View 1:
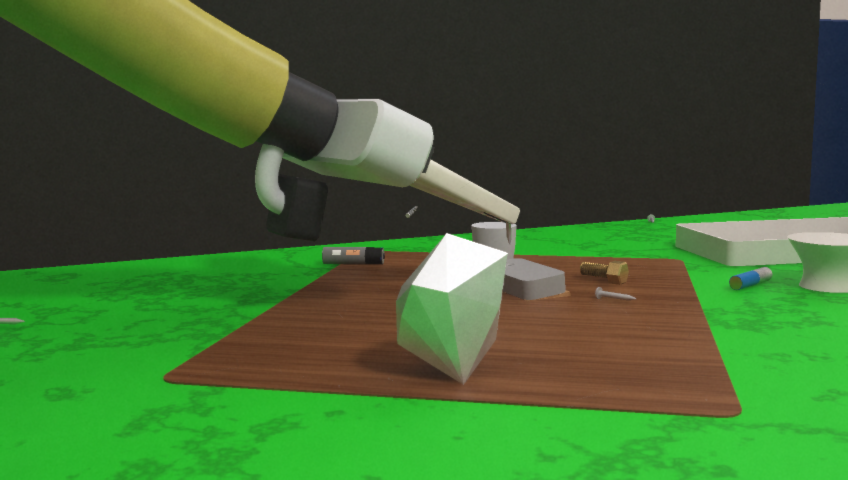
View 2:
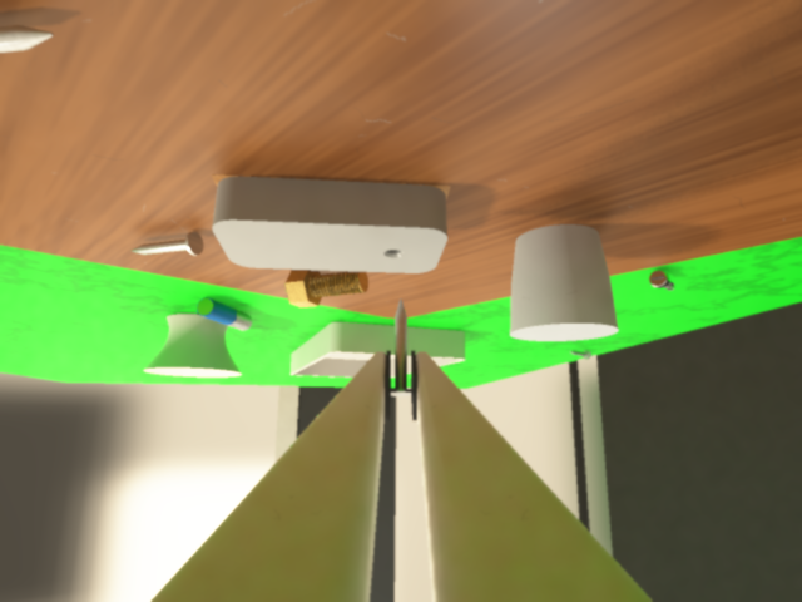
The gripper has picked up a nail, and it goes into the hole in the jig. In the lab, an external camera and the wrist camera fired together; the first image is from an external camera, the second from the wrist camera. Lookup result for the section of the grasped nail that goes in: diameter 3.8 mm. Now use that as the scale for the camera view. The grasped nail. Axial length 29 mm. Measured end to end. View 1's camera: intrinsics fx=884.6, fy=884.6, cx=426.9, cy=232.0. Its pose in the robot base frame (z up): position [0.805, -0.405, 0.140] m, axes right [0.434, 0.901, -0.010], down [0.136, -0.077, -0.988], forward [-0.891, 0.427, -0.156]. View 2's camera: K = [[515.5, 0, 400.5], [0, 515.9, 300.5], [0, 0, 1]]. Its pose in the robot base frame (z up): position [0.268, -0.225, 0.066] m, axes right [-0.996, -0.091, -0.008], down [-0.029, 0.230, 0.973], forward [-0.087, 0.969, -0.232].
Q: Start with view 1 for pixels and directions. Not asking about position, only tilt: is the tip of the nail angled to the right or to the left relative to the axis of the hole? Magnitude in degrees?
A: 0 deg
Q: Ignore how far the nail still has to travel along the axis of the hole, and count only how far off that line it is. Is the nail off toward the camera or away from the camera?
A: away from the camera
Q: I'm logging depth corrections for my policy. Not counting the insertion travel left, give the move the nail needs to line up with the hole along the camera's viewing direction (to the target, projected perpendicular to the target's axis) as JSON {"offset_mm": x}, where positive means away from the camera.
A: {"offset_mm": -3.2}
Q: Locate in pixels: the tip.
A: (509, 244)
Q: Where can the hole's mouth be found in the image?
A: (510, 264)
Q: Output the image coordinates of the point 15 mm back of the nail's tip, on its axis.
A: (508, 224)
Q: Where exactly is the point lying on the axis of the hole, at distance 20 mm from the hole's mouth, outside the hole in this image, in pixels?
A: (508, 237)
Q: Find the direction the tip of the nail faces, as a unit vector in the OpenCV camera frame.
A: [0.09, 0.98, 0.19]
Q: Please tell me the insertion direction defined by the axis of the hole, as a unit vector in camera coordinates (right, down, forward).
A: [0.09, 0.98, 0.19]
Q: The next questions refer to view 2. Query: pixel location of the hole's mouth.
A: (393, 253)
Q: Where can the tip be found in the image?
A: (400, 299)
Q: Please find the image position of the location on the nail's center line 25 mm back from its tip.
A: (400, 381)
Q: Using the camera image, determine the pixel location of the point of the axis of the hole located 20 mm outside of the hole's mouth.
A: (393, 316)
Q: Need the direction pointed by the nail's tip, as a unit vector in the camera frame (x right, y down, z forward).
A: [0.00, -0.95, 0.31]
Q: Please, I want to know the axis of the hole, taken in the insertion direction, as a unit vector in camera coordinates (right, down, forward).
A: [0.00, -0.95, 0.31]
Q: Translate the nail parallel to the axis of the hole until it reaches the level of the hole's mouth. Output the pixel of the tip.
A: (400, 256)
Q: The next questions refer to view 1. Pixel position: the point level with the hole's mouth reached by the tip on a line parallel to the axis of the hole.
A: (511, 263)
